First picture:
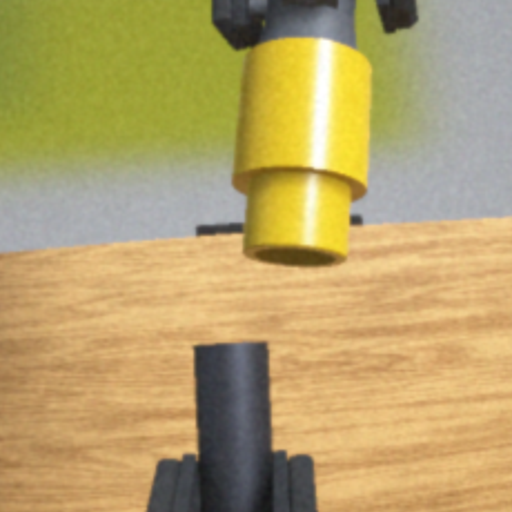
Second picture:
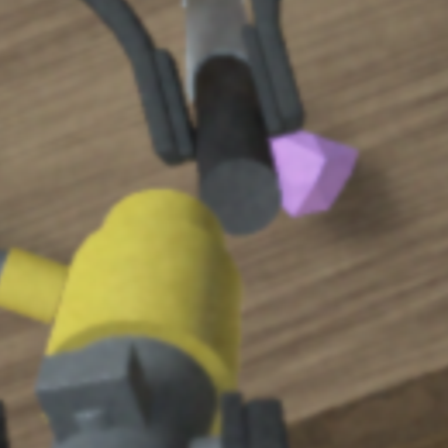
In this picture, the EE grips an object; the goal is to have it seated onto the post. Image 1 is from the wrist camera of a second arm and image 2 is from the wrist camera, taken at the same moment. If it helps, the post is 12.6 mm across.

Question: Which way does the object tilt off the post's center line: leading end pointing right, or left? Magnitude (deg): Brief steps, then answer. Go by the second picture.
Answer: Leading end at (163, 242)
30 mm back along its center line: (140, 377)
If it were straight, that would be at (162, 357)
The difference has a component of 23.4 px left
At about 8.58 px/mm, that's 23.4 / 8.58 = 2.7 mm
Its back end leans asin(2.7 / 30) = 5° that way, so its leading end points right
Answer: Right, 5°

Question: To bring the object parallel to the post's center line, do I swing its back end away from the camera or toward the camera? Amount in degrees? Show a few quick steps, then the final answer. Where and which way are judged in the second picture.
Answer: If it were straight, the object would be seen about 26° from end-on
It's seen about 32° from end-on
Its back end leans 32 - 26 = 6° away from the camera, so its leading end points toward the camera
Answer: Toward, 6°
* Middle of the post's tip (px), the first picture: (230, 343)
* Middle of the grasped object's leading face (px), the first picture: (294, 257)
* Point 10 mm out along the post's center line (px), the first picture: (228, 283)
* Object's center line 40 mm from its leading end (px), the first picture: (308, 40)
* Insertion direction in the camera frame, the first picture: [0.04, 0.99, -0.09]
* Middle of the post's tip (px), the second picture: (240, 198)
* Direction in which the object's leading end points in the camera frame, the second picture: [0.06, -0.48, 0.88]
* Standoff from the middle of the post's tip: 13.6 mm
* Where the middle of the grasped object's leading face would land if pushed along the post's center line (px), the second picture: (164, 202)
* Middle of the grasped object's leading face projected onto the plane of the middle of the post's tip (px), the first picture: (298, 340)
